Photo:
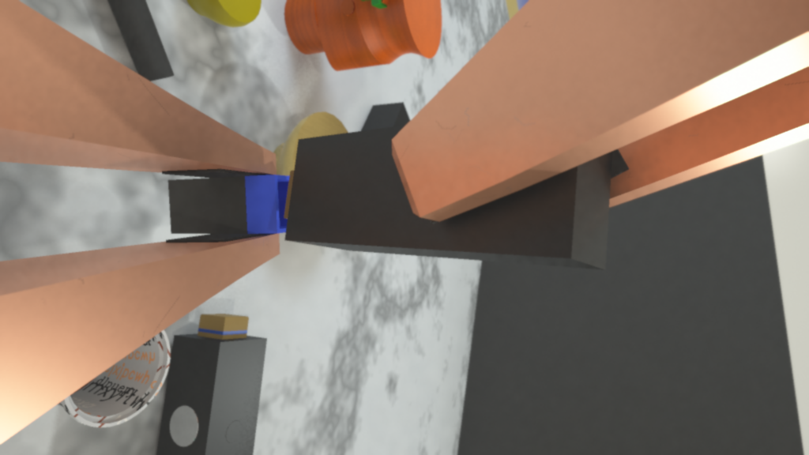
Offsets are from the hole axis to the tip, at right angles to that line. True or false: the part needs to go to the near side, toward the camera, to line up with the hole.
False
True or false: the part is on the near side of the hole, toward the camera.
True
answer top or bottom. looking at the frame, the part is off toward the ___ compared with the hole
top
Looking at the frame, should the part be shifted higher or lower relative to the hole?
Lower
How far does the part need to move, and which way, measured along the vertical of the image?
1 mm toward the bottom
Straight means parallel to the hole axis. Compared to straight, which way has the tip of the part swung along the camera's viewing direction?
Away from the camera
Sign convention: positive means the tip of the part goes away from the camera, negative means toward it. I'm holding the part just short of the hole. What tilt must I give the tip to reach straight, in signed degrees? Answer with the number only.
-18
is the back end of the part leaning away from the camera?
no
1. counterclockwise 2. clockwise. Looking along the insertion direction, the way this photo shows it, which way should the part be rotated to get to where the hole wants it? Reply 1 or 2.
1
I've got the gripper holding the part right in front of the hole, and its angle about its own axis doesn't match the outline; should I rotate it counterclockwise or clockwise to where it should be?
Rotate it 12° counterclockwise.
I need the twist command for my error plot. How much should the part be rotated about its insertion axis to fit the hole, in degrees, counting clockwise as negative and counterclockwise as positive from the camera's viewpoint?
12°
